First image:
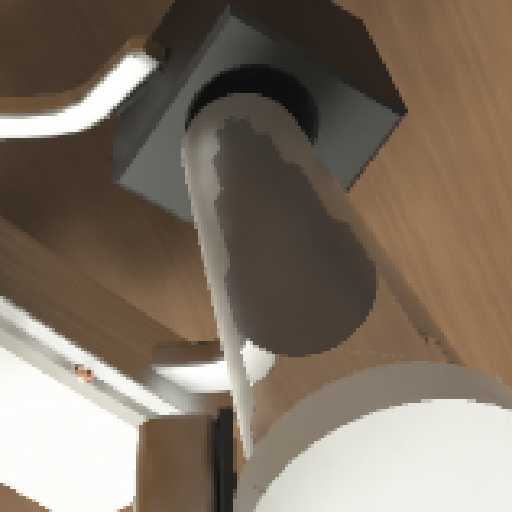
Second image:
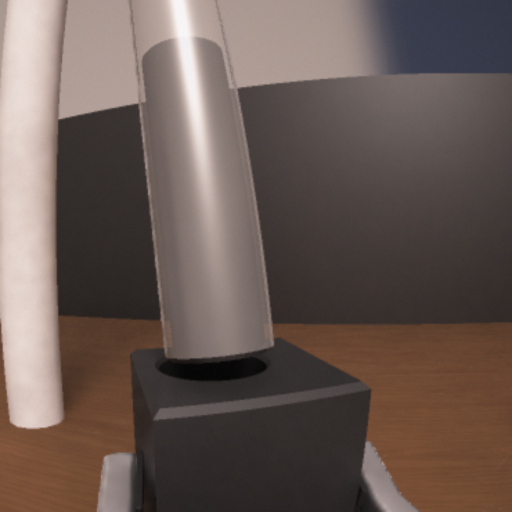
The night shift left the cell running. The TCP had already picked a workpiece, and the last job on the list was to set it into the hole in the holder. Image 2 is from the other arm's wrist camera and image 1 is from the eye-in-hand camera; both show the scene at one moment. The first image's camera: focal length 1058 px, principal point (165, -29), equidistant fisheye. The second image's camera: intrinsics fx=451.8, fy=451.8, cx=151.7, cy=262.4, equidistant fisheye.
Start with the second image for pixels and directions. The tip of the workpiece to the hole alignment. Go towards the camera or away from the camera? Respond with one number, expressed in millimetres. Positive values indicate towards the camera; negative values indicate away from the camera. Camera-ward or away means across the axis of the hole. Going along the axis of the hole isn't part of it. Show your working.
The second image: tip at (220, 355), hole at (212, 362)
The first image: tip at (242, 150), hole at (252, 126)
Let g be the gap along the axis, d the offset away from the second image's camera, and s the offset to the right in the second image
s ≈ 1.5 mm
In the second image it looks 1.4 mm out along the axis: 0.96 g + 0.28 d = 1.4
In the first image it looks -2.3 mm across the axis (right is positive): 0.83 d + 0.55 s = -2.3
Solving: g = 2.6 mm, d = -3.8 mm
Answer: -3.8

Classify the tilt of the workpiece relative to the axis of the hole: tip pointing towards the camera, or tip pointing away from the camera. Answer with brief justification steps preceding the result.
If it were straight, the workpiece would be seen about 74° from end-on
It's seen about 84° from end-on
Its back end leans 84 - 74 = 10° away from the camera, so its tip points towards the camera
Answer: towards
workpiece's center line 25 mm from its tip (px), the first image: (260, 192)
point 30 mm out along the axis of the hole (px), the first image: (263, 205)
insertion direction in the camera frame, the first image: [0.02, -0.27, 0.96]
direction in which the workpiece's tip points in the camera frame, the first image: [-0.04, -0.09, 0.99]
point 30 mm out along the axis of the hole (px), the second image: (209, 214)
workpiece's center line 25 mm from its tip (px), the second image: (206, 229)
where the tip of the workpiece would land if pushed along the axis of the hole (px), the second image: (220, 367)
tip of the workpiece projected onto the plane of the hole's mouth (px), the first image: (241, 144)
